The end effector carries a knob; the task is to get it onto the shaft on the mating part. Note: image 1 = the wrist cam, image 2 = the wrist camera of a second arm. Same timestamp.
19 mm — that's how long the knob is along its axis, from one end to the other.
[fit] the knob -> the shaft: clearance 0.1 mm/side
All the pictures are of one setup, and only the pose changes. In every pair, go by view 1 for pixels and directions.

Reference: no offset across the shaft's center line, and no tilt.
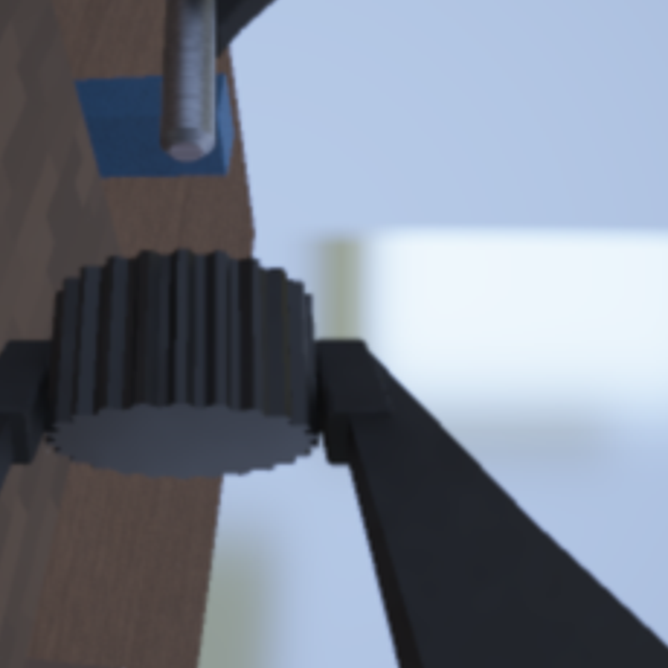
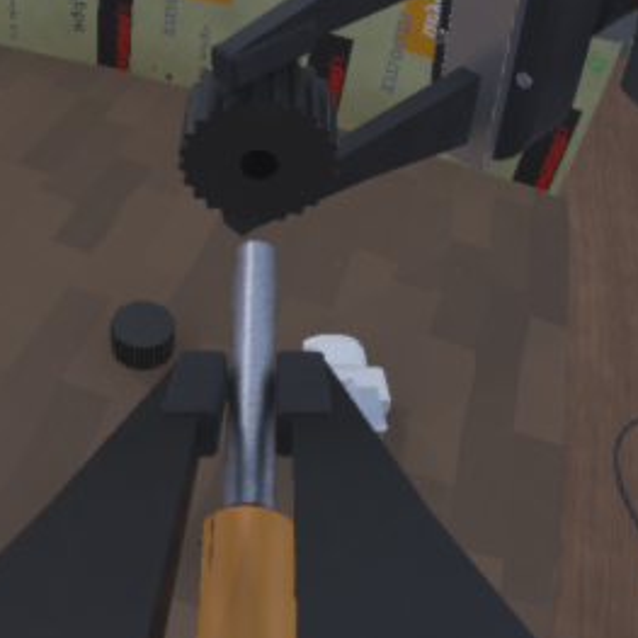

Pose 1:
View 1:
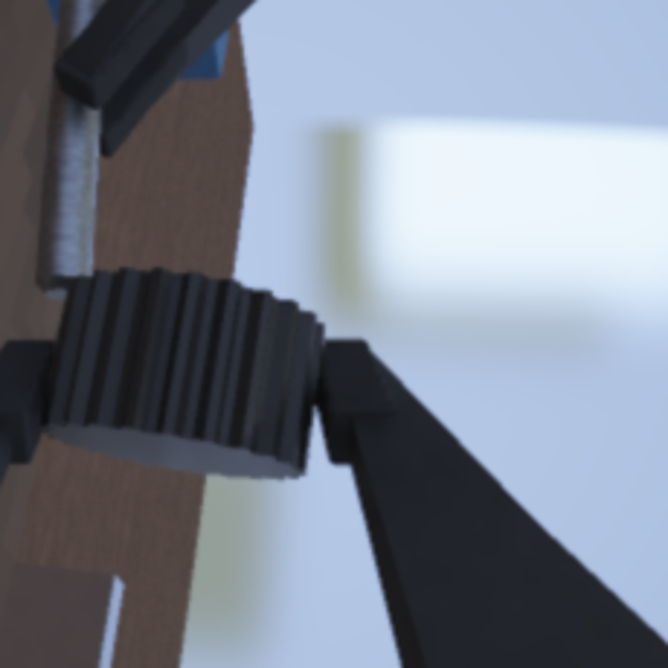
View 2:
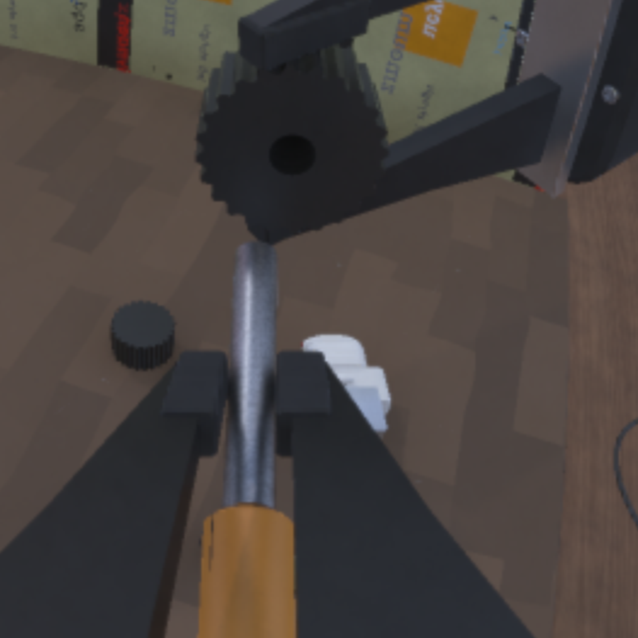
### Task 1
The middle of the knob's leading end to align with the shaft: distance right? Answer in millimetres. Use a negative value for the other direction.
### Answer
-19

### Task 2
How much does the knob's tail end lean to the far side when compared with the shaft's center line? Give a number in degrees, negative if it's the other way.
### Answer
+2
